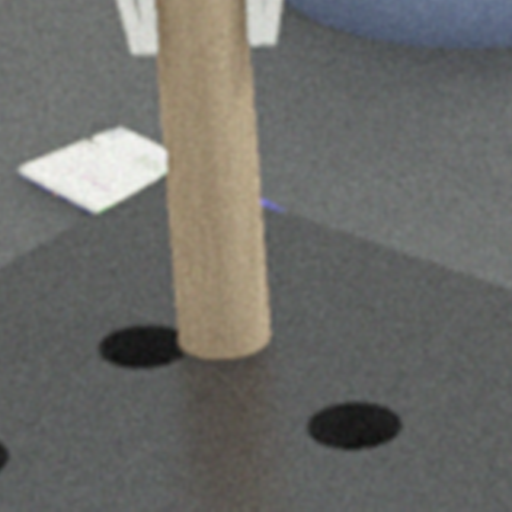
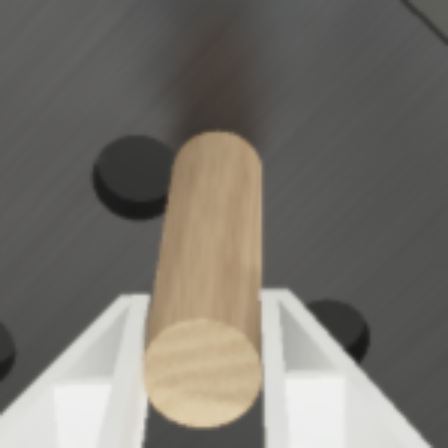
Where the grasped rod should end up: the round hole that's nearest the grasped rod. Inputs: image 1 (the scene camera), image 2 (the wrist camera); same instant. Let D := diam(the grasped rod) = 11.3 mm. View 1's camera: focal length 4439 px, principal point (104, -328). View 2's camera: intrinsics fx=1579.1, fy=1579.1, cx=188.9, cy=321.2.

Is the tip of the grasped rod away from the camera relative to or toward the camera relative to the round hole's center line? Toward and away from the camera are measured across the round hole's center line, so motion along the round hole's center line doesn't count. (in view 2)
Toward
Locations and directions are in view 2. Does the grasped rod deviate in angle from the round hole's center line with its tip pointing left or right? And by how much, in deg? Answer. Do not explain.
Right, 1°
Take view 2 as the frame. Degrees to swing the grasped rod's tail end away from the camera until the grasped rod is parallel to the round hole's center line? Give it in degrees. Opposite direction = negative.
1
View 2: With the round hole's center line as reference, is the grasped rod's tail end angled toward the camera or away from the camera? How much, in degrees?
Toward, 1°
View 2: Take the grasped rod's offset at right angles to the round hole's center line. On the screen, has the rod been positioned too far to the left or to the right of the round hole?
It has been positioned too far to the right.
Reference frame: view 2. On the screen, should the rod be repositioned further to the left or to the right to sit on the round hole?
It should be repositioned further to the left.
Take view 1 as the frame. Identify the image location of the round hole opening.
(143, 346)
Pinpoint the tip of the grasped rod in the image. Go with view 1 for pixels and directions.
(224, 337)
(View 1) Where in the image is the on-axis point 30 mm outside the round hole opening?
(130, 130)
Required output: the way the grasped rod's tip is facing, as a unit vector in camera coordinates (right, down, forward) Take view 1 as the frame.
[0.08, 0.94, 0.33]
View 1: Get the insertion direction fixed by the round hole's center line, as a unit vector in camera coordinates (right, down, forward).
[0.06, 0.94, 0.35]
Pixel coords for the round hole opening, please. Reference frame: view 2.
(137, 178)
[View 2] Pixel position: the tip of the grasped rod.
(217, 174)
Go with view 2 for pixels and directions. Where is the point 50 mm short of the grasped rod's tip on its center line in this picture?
(203, 344)
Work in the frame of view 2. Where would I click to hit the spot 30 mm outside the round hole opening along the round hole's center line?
(123, 273)
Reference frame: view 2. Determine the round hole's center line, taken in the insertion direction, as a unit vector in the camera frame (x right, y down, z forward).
[0.02, -0.43, 0.90]
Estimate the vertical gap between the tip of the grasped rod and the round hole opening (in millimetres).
0 mm
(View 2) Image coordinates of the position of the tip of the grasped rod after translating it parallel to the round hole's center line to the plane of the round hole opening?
(217, 173)
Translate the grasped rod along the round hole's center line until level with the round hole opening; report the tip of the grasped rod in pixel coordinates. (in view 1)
(224, 339)
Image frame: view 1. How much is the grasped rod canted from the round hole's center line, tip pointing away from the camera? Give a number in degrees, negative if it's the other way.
-1
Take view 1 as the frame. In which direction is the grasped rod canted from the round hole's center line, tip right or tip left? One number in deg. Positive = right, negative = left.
1
